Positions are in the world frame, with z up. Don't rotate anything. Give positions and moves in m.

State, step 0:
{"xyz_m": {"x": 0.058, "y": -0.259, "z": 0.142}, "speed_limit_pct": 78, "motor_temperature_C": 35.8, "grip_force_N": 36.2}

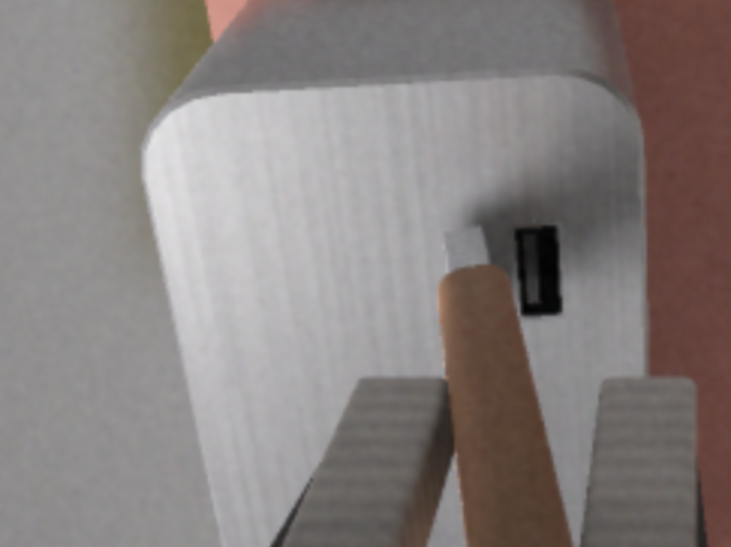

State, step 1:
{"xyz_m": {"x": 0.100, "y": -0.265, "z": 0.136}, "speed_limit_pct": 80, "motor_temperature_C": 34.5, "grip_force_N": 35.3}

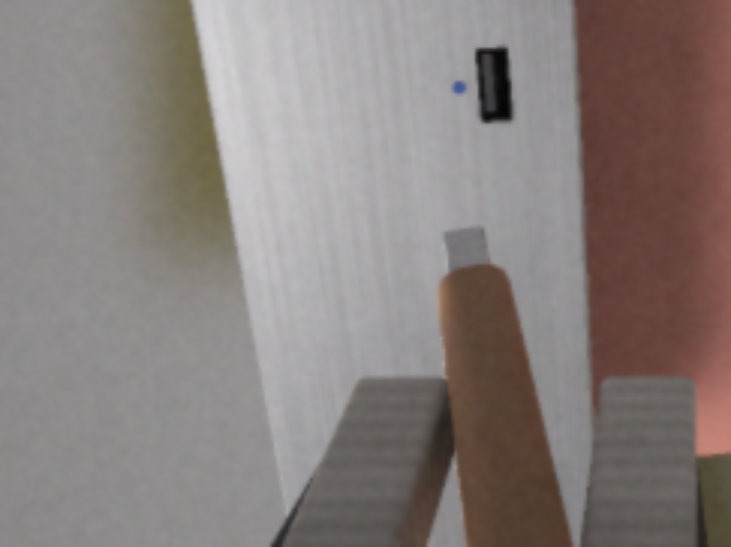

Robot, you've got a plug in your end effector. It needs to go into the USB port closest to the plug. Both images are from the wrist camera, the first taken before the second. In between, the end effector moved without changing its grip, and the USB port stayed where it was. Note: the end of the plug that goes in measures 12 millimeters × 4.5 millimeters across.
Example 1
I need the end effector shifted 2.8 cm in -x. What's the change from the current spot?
{"x": -0.028, "y": 0.000, "z": 0.000}
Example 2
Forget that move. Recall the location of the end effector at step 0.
{"x": 0.058, "y": -0.259, "z": 0.142}
